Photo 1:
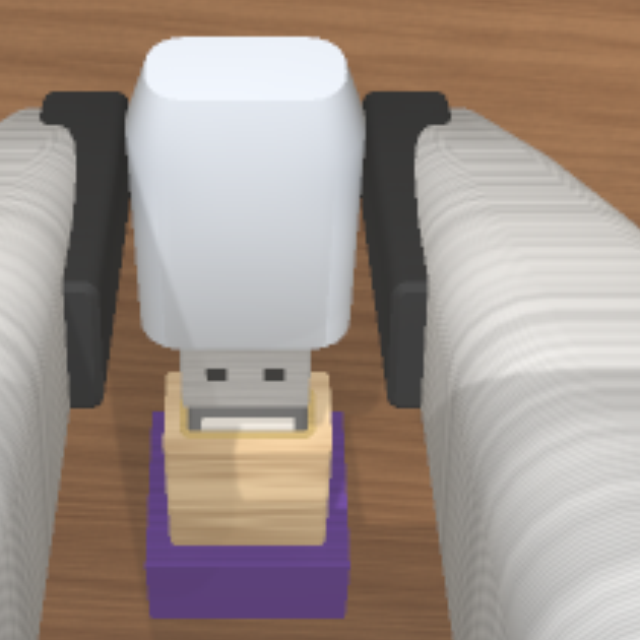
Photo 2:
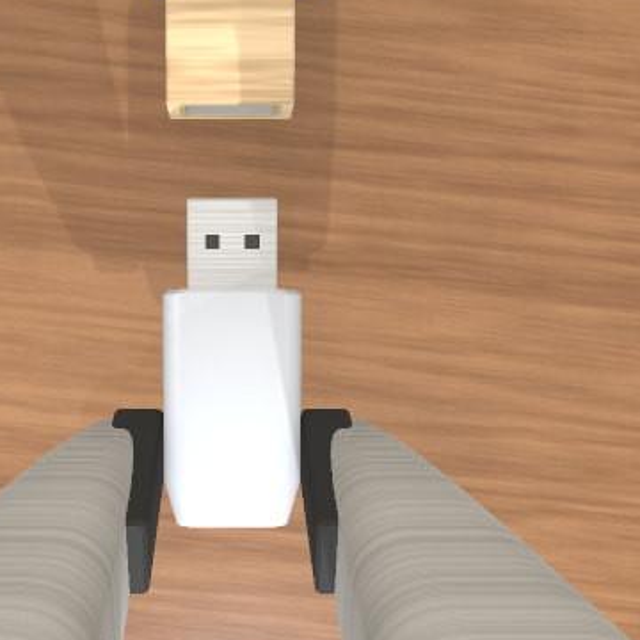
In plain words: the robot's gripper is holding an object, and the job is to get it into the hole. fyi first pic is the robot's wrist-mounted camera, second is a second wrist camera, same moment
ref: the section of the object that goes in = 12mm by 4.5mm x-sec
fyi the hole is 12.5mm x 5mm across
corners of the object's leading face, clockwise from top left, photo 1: [183, 368], [307, 368], [308, 408], [182, 408]
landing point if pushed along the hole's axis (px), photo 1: [245, 460]
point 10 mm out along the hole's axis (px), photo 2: [230, 183]
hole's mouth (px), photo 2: [230, 110]
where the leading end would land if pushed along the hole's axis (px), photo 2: [232, 98]
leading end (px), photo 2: [232, 201]
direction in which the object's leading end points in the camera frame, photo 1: [0.00, 0.67, 0.74]
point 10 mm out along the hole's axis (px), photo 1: [247, 357]

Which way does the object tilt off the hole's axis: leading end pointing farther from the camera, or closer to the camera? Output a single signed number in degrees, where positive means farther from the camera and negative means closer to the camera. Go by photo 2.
0.0

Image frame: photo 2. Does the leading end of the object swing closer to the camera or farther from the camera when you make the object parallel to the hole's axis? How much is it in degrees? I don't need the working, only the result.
0.0°
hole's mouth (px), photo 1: [247, 411]
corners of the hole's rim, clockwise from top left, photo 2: [184, 105], [275, 105], [274, 114], [186, 114]
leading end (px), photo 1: [245, 388]

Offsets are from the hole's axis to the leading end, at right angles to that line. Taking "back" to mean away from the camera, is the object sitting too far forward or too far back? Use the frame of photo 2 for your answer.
too far forward

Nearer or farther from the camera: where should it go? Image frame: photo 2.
farther

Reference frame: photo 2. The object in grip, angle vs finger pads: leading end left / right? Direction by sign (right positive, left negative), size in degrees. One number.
0.0

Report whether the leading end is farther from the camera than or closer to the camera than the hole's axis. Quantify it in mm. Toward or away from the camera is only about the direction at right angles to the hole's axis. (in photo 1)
6 mm closer

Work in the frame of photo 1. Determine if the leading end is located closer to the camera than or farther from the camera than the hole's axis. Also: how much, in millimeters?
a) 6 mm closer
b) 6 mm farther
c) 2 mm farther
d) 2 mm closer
a
